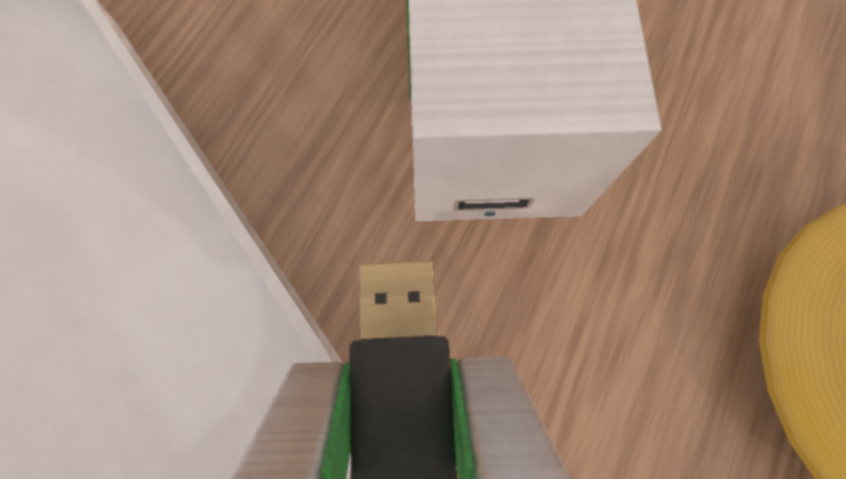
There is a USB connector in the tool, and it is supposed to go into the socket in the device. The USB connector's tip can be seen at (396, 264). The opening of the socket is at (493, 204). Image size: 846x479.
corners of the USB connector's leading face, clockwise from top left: (359, 263), (433, 260), (432, 265), (361, 268)
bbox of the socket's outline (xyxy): [457, 198, 530, 209]
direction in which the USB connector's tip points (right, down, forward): [-0.05, -0.95, 0.32]
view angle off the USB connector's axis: 80 deg
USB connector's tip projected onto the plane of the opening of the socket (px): (395, 202)
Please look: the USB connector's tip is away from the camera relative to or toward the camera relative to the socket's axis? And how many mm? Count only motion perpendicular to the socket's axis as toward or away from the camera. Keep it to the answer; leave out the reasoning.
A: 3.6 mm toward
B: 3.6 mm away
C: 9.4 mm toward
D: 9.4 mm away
A
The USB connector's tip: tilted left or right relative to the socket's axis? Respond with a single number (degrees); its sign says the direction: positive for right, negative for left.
-1
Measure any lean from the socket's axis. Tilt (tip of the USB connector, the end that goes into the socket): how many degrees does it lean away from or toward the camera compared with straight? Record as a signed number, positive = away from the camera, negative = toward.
-2°
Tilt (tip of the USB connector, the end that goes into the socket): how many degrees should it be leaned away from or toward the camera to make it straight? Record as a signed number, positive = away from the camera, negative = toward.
2°
